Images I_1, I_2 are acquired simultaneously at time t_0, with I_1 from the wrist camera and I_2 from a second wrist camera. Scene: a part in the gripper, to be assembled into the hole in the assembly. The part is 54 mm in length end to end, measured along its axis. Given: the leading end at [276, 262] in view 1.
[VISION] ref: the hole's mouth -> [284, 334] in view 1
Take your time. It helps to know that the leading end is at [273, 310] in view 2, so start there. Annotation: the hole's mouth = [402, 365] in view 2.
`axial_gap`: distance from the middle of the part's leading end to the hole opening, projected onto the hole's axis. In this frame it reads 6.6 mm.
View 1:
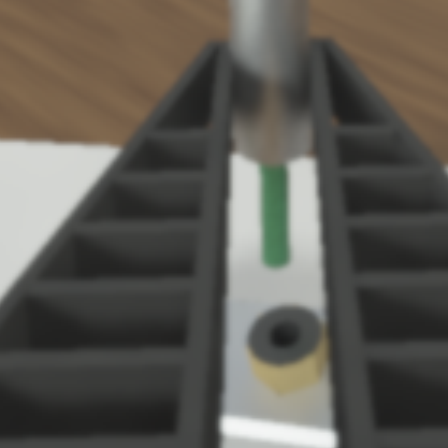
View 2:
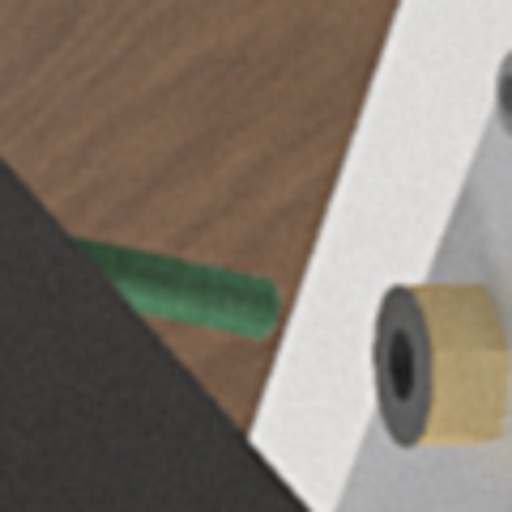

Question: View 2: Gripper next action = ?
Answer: Tilt the part's rear end 11 deg down in the image, pivoting on its leading end. Move the part 3.3 mm down in the image and 4.9 mm closer to the camera. Then guide it straight in.

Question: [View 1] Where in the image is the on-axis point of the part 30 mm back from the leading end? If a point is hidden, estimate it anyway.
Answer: [271, 60]

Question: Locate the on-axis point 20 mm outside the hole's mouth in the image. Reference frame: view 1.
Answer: [257, 216]

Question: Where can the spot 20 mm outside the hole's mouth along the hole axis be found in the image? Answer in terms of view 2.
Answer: [92, 361]

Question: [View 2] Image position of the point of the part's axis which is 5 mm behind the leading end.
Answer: [199, 294]

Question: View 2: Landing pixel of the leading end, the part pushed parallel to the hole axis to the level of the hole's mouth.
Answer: [371, 312]

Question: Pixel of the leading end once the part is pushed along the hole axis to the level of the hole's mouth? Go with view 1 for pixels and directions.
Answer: [284, 300]

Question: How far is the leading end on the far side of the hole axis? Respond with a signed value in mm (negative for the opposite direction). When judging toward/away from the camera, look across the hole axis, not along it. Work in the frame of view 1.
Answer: 5.8

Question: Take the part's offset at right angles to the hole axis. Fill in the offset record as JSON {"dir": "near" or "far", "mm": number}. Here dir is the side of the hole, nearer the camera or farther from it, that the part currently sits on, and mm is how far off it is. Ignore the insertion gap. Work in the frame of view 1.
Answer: {"dir": "far", "mm": 5.8}
